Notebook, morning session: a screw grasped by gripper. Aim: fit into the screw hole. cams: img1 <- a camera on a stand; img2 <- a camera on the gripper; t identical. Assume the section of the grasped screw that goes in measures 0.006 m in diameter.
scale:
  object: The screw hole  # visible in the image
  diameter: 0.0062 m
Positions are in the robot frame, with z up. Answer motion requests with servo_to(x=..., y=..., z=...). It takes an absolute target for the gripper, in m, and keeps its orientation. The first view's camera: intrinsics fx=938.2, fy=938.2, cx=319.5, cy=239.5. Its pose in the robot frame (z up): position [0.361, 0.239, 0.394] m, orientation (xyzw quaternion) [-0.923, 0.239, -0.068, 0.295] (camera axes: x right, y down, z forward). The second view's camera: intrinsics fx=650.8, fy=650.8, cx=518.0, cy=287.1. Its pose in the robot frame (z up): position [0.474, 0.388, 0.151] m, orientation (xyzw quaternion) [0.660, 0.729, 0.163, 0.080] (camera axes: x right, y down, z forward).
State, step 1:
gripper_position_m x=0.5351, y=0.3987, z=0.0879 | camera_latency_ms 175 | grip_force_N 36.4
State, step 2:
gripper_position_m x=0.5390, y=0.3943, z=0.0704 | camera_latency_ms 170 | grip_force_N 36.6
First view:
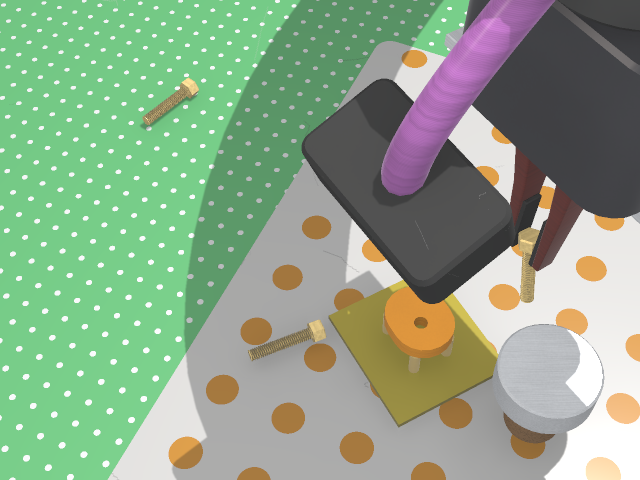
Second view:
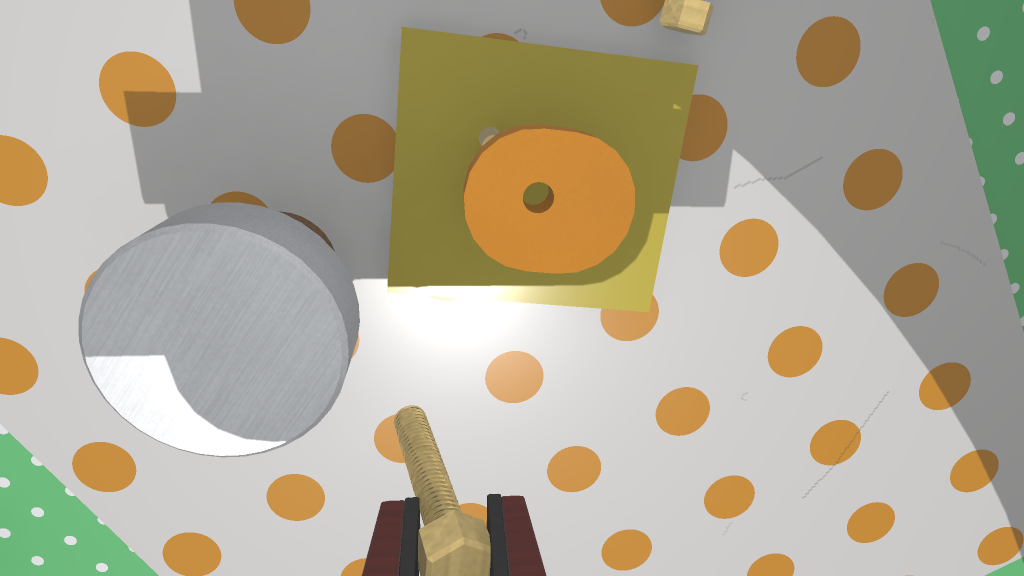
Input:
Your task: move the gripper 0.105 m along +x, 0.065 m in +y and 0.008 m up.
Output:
servo_to(x=0.6440, y=0.4593, z=0.0784)
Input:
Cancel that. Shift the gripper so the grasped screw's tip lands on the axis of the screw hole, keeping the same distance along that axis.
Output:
servo_to(x=0.5002, y=0.4159, z=0.0704)
